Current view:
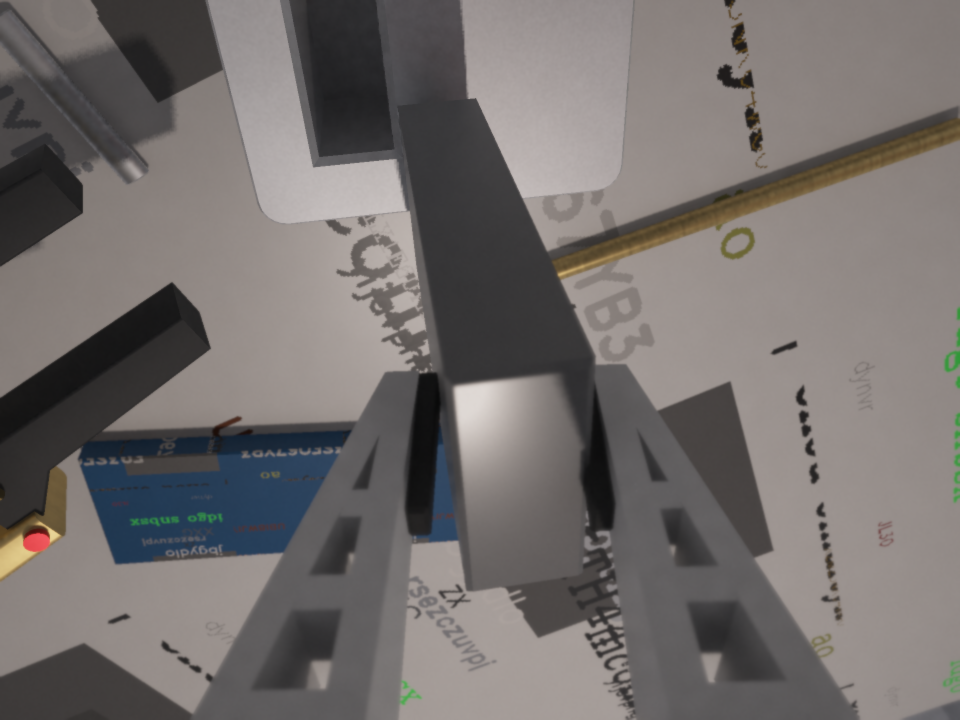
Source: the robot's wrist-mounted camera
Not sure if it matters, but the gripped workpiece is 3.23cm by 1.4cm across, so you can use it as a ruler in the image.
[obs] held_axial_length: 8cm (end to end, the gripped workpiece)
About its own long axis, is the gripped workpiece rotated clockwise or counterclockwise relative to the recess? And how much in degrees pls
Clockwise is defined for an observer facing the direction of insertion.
0°

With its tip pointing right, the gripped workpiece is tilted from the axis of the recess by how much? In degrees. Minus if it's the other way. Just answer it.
0

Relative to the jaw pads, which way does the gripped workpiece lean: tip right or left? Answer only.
Left

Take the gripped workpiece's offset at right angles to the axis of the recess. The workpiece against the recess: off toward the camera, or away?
away

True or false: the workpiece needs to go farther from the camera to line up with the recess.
False

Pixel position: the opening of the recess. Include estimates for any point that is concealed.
(343, 68)

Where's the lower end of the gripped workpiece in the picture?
(443, 186)

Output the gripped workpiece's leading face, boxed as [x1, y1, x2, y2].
[402, 101, 479, 260]

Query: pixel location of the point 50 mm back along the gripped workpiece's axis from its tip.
(482, 332)

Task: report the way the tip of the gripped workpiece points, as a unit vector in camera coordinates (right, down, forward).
[-0.15, -0.59, 0.79]

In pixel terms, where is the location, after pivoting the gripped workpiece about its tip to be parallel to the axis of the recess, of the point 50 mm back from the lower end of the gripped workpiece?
(482, 332)

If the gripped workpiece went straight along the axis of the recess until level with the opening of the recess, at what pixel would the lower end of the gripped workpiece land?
(438, 166)

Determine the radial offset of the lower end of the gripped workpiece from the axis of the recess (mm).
26 mm

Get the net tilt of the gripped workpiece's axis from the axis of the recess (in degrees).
0°
